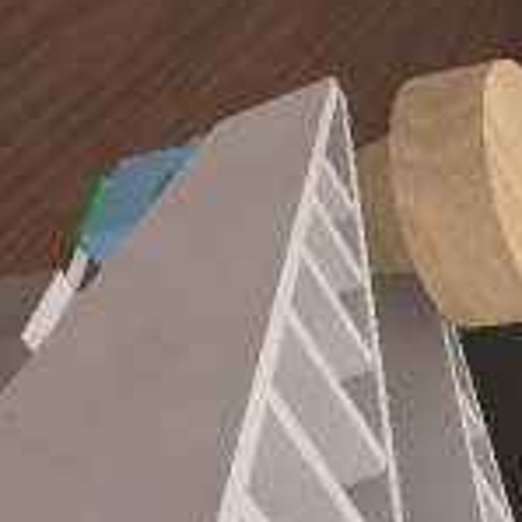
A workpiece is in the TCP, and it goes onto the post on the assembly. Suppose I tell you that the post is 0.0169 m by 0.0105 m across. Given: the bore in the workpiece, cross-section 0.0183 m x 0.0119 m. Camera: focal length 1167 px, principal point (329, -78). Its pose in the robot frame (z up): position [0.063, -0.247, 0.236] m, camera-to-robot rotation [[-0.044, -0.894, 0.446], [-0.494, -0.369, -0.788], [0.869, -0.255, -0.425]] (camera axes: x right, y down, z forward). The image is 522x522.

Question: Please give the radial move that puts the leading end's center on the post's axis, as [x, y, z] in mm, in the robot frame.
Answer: [-12.7, 9.1, 0.0]

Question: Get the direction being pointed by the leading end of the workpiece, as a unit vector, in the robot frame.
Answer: [0.00, 0.00, -1.00]

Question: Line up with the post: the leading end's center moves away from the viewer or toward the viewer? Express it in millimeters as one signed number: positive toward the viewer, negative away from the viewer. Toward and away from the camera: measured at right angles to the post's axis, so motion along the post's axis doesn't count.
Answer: +11.5

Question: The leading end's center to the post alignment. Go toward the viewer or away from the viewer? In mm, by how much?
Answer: toward, 11.5 mm

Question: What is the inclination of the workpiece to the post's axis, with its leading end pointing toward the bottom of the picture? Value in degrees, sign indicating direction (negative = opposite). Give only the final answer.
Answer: 0

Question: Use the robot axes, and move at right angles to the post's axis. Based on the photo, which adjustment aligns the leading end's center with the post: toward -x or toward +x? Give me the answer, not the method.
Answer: -x

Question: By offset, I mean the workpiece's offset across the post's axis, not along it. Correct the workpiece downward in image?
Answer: Yes

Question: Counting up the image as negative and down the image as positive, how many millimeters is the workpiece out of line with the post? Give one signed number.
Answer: -10.6 mm

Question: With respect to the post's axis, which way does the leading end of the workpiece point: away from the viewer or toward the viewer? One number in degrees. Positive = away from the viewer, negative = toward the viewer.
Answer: 0

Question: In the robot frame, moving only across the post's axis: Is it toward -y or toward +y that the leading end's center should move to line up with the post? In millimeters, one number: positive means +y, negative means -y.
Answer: +9.1
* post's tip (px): (89, 347)
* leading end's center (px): (139, 252)
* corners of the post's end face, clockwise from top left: (74, 290), (126, 360), (105, 404), (50, 333)
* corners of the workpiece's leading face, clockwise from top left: (122, 155), (196, 265), (157, 351), (75, 236)
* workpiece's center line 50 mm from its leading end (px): (485, 193)
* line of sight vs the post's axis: 50 degrees
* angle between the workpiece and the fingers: 74 degrees
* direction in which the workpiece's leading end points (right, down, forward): [-0.87, 0.26, 0.42]
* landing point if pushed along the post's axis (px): (138, 252)
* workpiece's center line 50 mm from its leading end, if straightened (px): (485, 193)
